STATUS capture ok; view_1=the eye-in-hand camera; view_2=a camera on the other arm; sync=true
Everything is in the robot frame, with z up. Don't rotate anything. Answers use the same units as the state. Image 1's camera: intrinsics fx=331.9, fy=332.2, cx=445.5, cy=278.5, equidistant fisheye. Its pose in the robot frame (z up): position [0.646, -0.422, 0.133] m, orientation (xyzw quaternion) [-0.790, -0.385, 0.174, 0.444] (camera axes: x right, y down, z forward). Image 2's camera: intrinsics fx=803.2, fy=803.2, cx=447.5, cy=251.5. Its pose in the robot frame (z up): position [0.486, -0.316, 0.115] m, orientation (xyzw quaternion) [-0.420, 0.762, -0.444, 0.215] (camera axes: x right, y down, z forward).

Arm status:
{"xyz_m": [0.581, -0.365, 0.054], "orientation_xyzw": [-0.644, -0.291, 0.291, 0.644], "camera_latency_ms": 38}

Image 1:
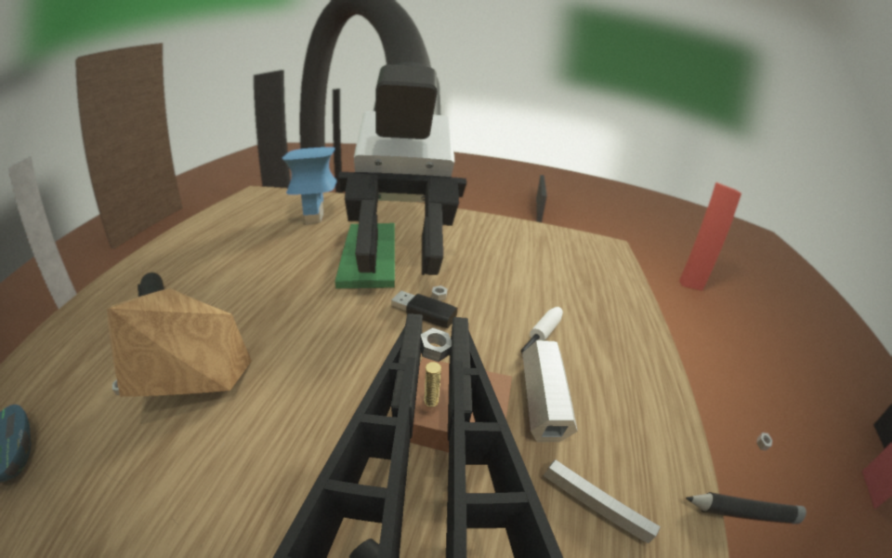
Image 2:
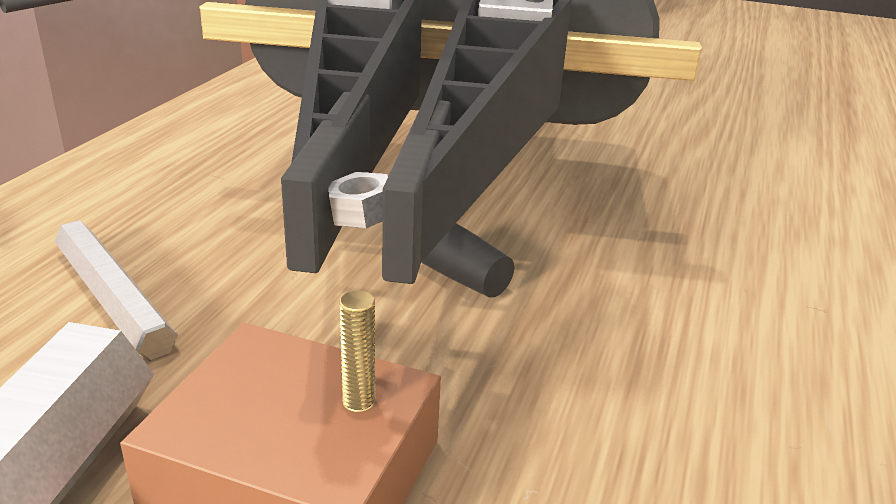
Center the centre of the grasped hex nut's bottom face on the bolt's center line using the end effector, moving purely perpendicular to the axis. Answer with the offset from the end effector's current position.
[-0.003, 0.003, 0.000]
